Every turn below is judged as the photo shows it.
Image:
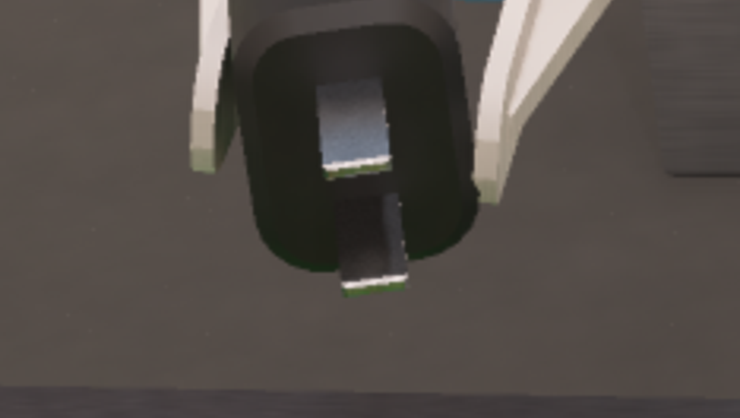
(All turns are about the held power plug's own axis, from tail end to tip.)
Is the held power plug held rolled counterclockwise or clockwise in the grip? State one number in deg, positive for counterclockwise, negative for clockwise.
10.2
